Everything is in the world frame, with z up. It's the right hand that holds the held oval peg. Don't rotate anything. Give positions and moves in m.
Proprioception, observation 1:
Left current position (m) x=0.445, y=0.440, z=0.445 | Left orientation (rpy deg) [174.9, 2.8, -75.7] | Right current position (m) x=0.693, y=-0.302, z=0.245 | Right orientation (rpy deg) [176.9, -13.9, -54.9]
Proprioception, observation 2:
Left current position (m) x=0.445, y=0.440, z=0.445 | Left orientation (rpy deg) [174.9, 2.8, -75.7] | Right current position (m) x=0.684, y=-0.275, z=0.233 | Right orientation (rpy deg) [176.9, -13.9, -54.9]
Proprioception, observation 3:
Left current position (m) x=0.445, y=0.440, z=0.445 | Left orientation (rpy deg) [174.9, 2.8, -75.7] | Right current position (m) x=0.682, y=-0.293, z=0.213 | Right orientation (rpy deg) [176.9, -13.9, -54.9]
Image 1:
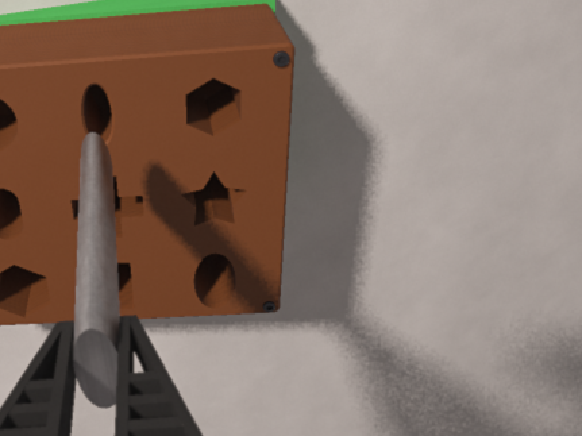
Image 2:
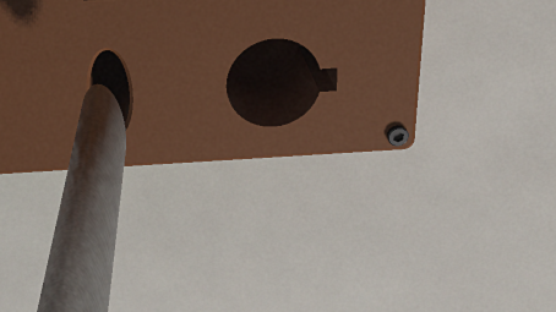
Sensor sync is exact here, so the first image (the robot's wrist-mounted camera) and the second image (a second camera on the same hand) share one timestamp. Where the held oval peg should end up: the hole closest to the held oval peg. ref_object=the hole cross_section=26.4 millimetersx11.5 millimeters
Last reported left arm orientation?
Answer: [174.9, 2.8, -75.7]

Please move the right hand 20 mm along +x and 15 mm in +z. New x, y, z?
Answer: x=0.702, y=-0.293, z=0.228
